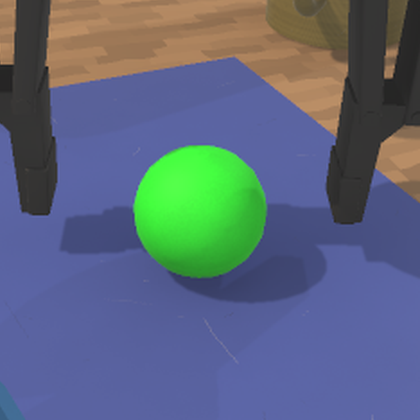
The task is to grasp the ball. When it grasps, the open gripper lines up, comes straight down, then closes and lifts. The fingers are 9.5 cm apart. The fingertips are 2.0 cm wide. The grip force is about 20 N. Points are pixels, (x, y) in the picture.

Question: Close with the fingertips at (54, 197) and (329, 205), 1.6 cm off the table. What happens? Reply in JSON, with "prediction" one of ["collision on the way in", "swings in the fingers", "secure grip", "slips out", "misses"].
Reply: {"prediction": "secure grip"}
